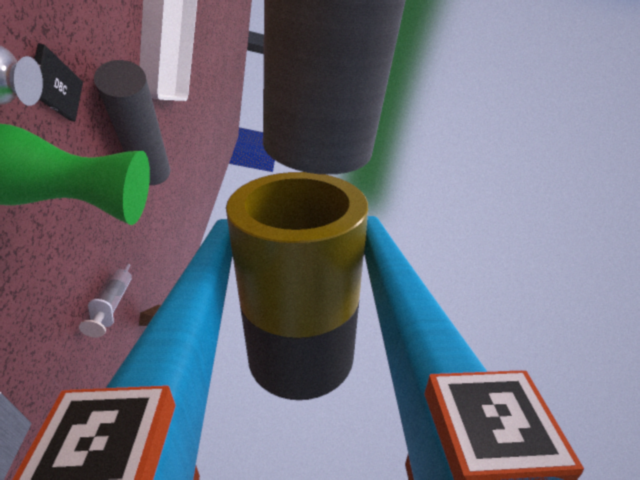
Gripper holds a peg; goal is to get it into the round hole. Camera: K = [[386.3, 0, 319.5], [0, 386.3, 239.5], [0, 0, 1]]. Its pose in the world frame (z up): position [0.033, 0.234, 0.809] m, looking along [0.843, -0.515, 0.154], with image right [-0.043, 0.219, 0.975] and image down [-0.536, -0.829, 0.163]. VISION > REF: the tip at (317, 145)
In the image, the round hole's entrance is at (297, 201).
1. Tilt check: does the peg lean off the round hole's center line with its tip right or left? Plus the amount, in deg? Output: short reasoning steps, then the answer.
Tip at (317, 145)
30 mm back along its center line: (331, 25)
If it were straight, that would be at (319, 22)
The difference has a component of 11.8 px right
At about 4.32 px/mm, that's 11.8 / 4.32 = 2.7 mm
Its back end leans asin(2.7 / 30) = 5° that way, so its tip points left
So: Left, 5°
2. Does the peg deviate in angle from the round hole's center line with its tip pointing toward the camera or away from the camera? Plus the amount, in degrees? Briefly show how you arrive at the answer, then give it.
Tip at (317, 145)
30 mm back along its center line: (331, 25)
If it were straight, that would be at (319, 22)
The difference has a component of 1.8 px toward the camera
At about 0.52 px/mm, that's 1.8 / 0.52 = 3.5 mm
Its back end leans asin(3.5 / 30) = 7° that way, so its tip points away from the camera
So: Away, 7°
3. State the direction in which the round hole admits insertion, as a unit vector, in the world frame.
[0.04, -0.98, 0.21]
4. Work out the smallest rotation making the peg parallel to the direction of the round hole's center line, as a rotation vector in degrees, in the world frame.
[-5, -2, -6]
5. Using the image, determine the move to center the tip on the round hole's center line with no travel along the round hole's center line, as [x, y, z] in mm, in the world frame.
[-1.3, -1.3, -5.8]
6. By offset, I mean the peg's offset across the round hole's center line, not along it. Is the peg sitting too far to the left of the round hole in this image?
No
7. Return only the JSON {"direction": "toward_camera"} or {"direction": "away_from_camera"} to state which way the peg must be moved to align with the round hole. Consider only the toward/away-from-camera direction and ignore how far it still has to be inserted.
{"direction": "toward_camera"}
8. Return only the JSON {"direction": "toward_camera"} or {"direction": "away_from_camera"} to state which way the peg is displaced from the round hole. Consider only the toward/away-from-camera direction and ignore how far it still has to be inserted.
{"direction": "away_from_camera"}
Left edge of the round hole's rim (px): (245, 201)
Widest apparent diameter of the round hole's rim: 105 px
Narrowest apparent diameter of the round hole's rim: 51 px
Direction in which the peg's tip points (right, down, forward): [-0.11, 0.75, 0.66]
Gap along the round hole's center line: 17.0 mm
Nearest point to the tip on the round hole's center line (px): (296, 147)
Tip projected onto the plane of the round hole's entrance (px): (317, 199)
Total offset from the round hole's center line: 6.1 mm
